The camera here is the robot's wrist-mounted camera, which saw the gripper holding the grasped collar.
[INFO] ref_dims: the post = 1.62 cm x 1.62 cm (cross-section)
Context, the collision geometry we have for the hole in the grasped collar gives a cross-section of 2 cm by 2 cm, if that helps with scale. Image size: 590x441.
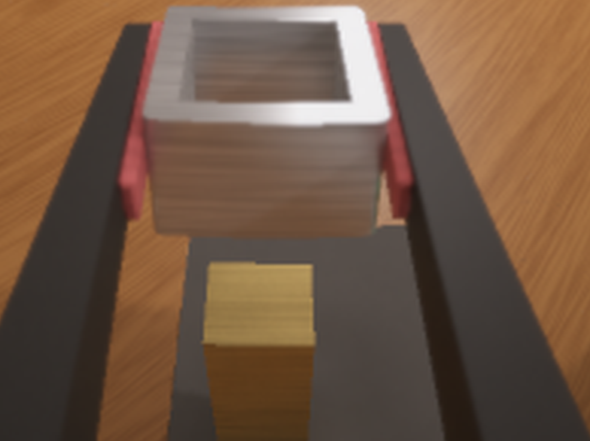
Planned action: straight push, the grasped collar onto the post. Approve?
Not yet. Tilt the grasped collar's back end 6° closer to the camera, pivoting on its leading end. Move the grasped collar 4.9 mm closer to the camera. Then guide it straight on.
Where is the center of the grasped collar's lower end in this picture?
(264, 171)
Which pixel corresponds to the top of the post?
(259, 303)
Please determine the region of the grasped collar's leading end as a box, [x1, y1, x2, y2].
[152, 112, 377, 237]
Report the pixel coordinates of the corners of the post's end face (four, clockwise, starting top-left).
(209, 262), (310, 263), (314, 345), (202, 343)
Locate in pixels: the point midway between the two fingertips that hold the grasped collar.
(264, 39)
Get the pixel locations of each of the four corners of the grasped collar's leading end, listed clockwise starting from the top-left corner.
(173, 112), (353, 113), (377, 237), (152, 236)
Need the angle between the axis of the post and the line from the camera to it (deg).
34°
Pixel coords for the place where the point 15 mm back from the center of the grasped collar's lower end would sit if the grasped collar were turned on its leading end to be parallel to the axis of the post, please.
(263, 91)
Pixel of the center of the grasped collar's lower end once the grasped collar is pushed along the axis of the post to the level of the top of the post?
(265, 279)
